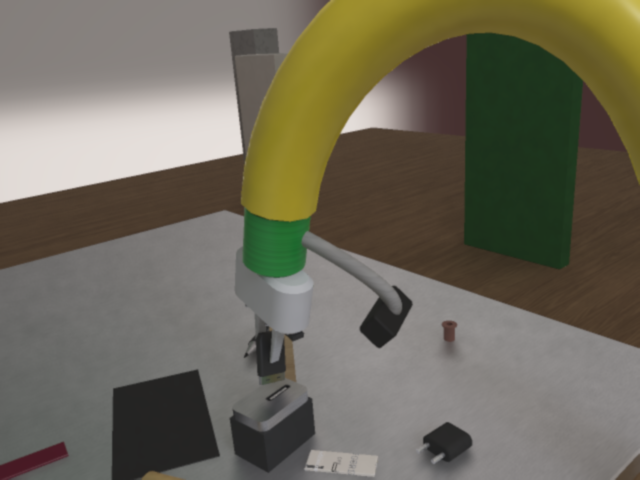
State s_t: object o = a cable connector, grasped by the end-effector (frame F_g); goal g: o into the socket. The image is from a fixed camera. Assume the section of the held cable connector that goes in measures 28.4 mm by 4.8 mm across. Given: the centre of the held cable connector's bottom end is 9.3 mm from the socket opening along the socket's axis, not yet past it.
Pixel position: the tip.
(272, 382)

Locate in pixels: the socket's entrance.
(278, 392)

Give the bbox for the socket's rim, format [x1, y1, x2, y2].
[266, 384, 290, 400]

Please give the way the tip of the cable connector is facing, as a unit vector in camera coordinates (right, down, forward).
[0.05, 1.00, 0.03]

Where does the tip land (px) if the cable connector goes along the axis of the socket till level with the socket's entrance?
(273, 390)

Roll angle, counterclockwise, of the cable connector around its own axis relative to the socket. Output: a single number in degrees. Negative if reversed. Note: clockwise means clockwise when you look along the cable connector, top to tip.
-14

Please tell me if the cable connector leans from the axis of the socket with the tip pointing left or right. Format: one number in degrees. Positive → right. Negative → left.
-3

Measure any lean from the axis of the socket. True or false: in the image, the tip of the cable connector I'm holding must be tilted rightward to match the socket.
True

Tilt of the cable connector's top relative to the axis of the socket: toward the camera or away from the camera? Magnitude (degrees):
17° away

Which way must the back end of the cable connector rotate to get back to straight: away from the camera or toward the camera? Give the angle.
Toward the camera, 17°
